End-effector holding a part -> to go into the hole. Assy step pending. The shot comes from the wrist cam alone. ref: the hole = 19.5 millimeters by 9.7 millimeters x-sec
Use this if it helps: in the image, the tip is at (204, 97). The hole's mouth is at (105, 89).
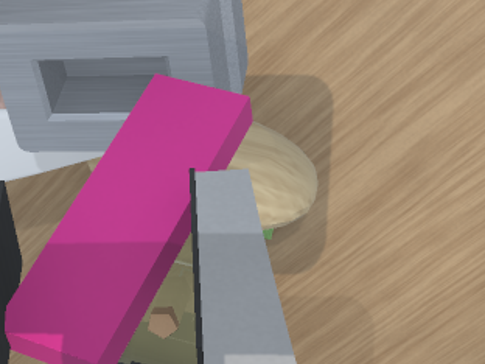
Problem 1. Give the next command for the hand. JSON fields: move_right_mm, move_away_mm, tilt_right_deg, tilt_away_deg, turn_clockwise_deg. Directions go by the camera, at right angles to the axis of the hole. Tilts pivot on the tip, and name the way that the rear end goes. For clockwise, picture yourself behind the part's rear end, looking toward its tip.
{"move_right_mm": -14.2, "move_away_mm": 7.6, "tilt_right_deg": 13, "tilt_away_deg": -17, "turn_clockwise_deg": -3}

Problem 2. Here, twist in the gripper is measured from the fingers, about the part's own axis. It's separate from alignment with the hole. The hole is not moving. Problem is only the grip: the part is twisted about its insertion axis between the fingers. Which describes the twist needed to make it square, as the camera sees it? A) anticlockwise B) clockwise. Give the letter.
B

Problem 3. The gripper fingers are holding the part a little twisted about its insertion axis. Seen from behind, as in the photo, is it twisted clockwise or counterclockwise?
Counterclockwise

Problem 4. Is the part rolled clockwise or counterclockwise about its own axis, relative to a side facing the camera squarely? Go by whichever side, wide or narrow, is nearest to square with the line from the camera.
Counterclockwise

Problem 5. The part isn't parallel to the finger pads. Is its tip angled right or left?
Right
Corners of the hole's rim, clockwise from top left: (36, 64), (163, 61), (173, 115), (51, 117)
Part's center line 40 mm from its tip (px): (70, 319)
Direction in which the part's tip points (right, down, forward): [0.43, -0.78, 0.46]
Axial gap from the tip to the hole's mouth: 4 mm
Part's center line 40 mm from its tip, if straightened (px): (155, 299)
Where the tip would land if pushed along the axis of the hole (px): (208, 79)
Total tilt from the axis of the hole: 21 degrees
